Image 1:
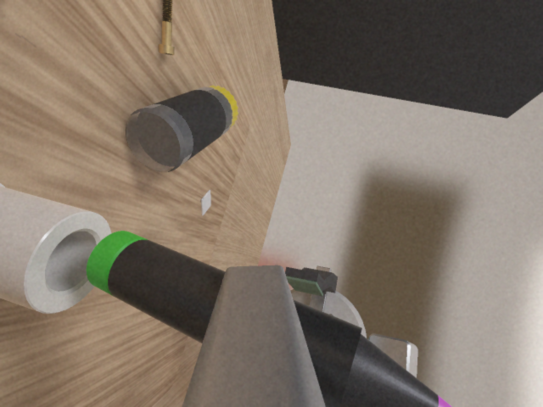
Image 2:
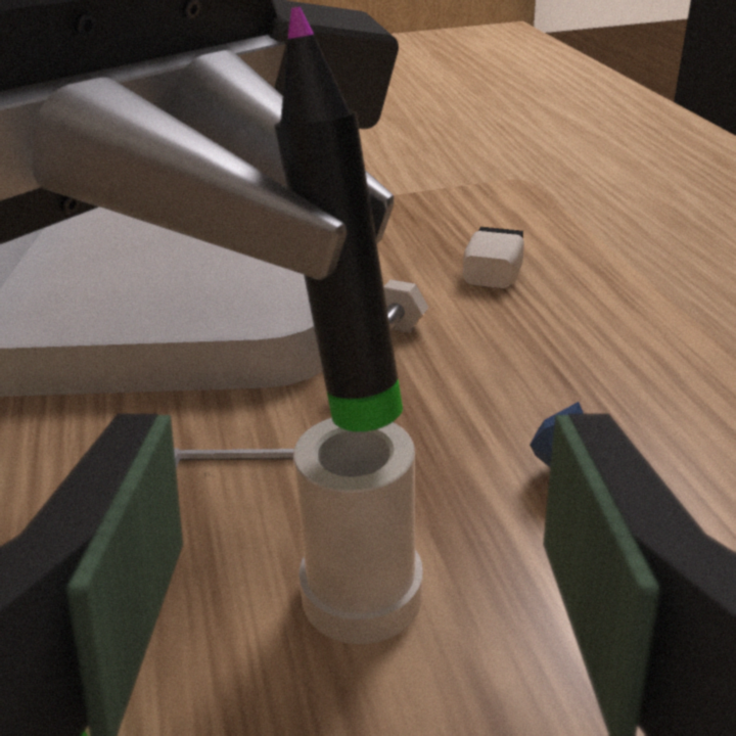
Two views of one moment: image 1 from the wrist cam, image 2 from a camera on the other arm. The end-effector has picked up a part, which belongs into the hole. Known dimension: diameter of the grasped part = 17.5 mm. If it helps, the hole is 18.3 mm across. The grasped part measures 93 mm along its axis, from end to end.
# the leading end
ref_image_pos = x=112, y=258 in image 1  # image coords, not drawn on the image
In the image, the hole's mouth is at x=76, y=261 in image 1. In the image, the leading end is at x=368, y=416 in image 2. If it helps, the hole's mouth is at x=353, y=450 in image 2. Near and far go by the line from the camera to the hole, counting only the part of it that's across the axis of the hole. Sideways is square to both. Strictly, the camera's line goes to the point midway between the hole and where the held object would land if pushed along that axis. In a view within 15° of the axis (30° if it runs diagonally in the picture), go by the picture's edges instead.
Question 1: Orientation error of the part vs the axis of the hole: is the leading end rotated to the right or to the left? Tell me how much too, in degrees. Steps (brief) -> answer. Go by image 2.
Leading end at x=368, y=416
50 mm back along its center line: x=332, y=216
If it were straight, that would be at x=359, y=227
The difference has a component of 26.4 px to the left
At about 4.64 px/mm, that's 26.4 / 4.64 = 5.7 mm
Its rear end leans asin(5.7 / 50) = 7° that way, so its leading end points to the right
Final answer: 7° right
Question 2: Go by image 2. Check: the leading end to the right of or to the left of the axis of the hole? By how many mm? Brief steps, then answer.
Leading end at x=368, y=416, hole at x=353, y=450
Gap along the axis ≈ 10.3 mm
Pushed straight in, it lands at x=369, y=449
Its miss has a component of 15.7 px to the right
Scale that way ≈ 3.99 px/mm
Offset = 15.7 / 3.99 = 3.9 mm
Final answer: 3.9 mm right
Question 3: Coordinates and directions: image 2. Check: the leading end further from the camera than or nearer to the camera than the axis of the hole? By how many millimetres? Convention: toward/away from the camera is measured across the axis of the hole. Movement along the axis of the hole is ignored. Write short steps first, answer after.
Image 2: leading end at x=368, y=416, hole at x=353, y=450
Image 1: leading end at x=112, y=258, hole at x=76, y=261
Let g be the gap along the axis, d the offset away from image 2's camera, and s the offset to the right in image 2
s ≈ 3.9 mm
In image 2 it looks 7.9 mm out along the axis: 0.77 g + 0.63 d - 0.01 s = 7.9
In image 1 it looks 8.1 mm out along the axis: 0.79 g - 0.61 d = 8.1
Solving: g = 10.3 mm, d = 0.0 mm
Final answer: 0.0 mm
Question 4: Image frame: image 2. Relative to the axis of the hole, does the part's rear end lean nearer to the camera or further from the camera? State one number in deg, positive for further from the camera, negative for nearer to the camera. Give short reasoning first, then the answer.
If it were straight, the part would be seen about 53° from end-on
It's seen about 63° from end-on
Its rear end leans 63 - 53 = 10° further from the camera, so its leading end points nearer to the camera
Final answer: 10
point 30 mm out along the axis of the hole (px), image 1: x=167, y=290
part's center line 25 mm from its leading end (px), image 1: x=178, y=289
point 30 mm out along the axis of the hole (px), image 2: x=347, y=349
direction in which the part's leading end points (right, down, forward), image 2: [0.16, 0.90, 0.40]
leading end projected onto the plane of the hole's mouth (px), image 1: x=82, y=249
